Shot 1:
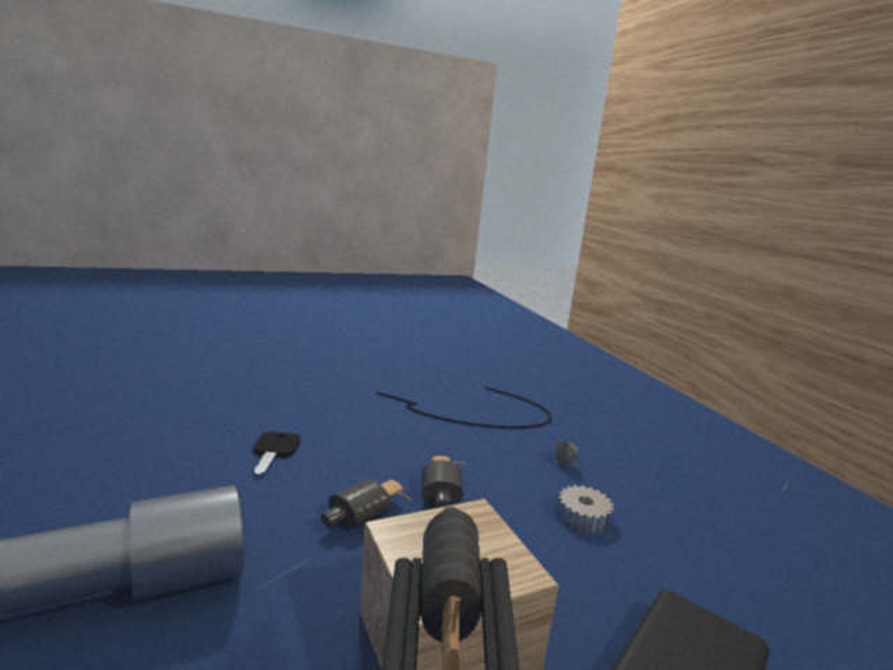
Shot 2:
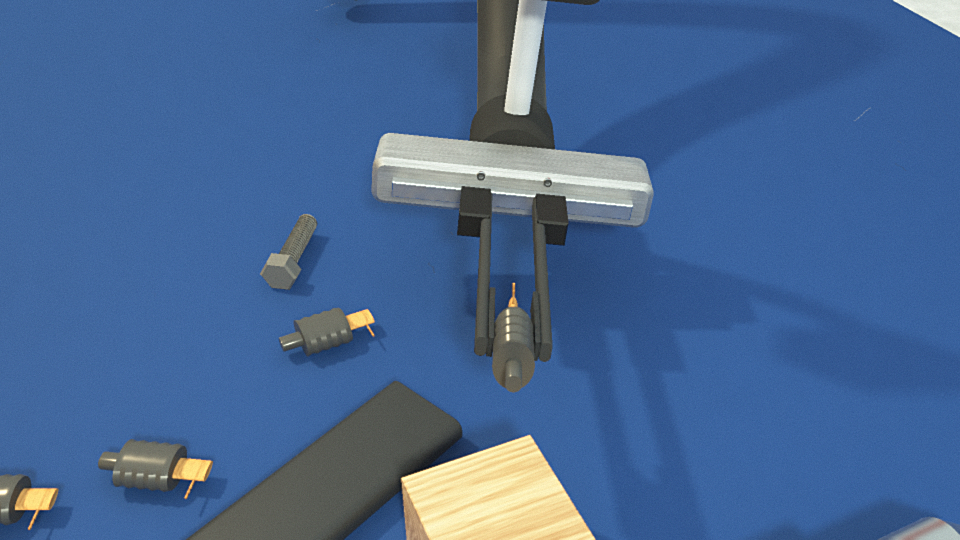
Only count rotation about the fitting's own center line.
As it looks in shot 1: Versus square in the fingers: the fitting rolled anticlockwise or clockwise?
clockwise

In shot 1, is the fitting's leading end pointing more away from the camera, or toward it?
away
